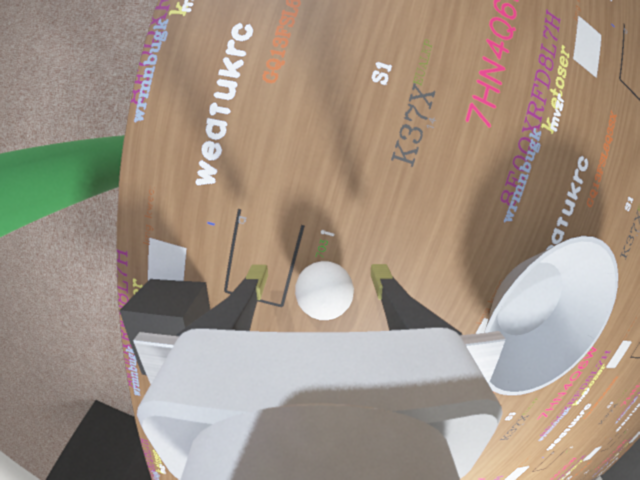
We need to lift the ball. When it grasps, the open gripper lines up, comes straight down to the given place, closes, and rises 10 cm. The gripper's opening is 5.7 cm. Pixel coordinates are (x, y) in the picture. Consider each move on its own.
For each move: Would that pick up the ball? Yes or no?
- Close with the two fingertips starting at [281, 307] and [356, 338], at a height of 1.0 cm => No
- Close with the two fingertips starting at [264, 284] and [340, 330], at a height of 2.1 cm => No
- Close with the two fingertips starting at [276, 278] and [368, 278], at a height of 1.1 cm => Yes
